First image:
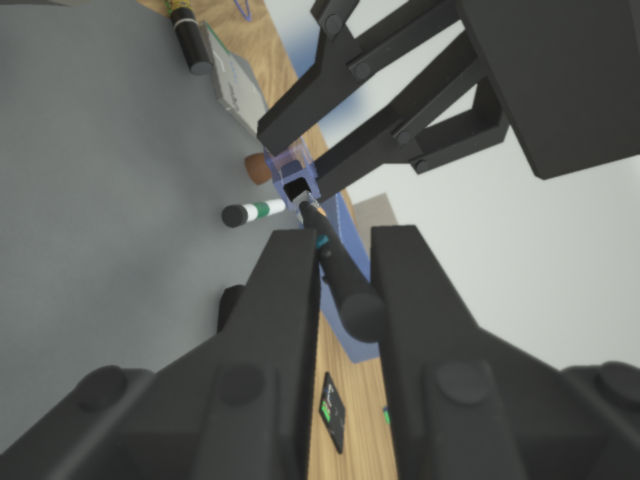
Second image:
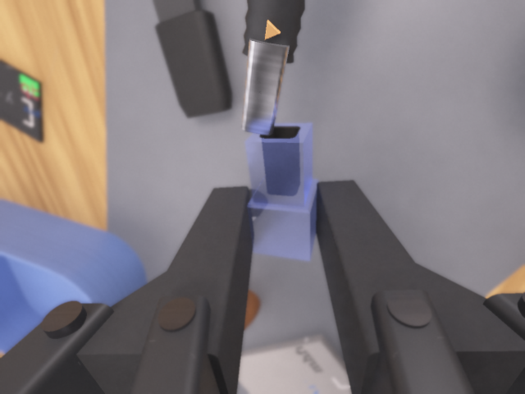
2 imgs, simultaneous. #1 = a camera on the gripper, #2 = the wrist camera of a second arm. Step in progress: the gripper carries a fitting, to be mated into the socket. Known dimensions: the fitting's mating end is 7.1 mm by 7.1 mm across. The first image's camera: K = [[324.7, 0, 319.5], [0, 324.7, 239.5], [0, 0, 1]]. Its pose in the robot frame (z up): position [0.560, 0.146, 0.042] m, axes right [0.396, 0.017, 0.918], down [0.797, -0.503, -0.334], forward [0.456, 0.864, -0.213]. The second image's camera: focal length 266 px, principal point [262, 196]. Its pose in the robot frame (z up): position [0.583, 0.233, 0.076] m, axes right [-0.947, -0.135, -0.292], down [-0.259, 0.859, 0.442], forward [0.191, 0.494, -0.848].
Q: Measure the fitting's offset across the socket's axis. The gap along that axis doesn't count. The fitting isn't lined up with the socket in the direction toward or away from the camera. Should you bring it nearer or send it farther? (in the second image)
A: Nearer
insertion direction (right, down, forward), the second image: [0.10, 0.84, 0.53]
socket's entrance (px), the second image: [280, 131]
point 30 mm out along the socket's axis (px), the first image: [310, 246]
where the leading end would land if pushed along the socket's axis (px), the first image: [304, 200]
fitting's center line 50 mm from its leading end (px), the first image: [335, 261]
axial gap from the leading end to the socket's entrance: 1 mm
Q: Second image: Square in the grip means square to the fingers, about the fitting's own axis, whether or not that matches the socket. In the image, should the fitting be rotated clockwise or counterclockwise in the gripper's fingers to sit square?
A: clockwise
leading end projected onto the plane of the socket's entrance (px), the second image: [258, 132]
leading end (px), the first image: [305, 203]
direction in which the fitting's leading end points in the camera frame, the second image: [-0.14, 0.71, 0.69]
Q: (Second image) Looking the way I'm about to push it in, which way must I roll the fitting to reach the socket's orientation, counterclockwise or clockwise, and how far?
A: Clockwise, 11°.
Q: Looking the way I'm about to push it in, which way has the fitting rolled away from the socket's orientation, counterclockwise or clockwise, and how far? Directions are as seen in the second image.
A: Counterclockwise, 11°.
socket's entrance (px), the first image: [297, 190]
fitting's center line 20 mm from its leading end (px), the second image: [273, 23]
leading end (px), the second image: [258, 126]
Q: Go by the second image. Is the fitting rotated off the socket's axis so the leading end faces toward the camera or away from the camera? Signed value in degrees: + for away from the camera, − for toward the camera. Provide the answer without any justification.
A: 12
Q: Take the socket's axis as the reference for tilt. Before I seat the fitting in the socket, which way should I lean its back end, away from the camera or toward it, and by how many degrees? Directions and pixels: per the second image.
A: Away from the camera, by 12 degrees.
